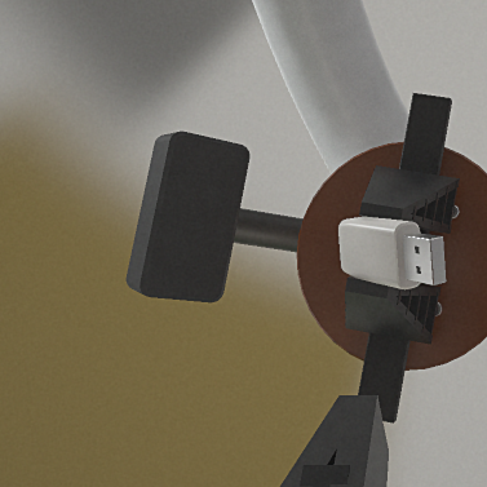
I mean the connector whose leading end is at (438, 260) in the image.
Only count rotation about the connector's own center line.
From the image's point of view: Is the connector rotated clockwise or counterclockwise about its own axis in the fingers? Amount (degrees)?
counterclockwise, 18°

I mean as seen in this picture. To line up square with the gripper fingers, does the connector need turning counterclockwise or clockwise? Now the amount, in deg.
clockwise, 18°

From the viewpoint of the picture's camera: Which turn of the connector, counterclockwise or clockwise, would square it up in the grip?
clockwise

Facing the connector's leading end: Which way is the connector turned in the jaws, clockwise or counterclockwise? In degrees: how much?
counterclockwise, 18°
